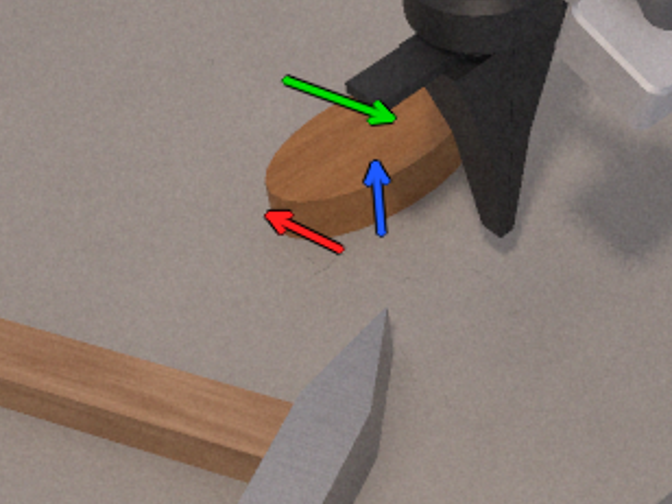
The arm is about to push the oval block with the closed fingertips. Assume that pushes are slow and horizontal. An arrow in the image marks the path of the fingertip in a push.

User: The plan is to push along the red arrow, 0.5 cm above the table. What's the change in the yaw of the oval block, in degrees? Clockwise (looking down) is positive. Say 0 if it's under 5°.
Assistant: 19

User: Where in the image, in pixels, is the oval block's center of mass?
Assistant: [374, 152]

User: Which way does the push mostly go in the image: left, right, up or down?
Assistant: left

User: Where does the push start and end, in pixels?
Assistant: From [339, 249] to [269, 215]
